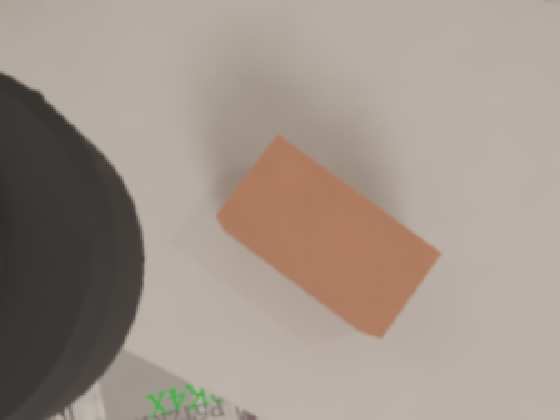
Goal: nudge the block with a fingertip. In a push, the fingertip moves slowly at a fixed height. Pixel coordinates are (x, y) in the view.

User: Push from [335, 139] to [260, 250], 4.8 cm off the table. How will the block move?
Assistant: It slides, and turns counterclockwise by about 55° (seen from above).
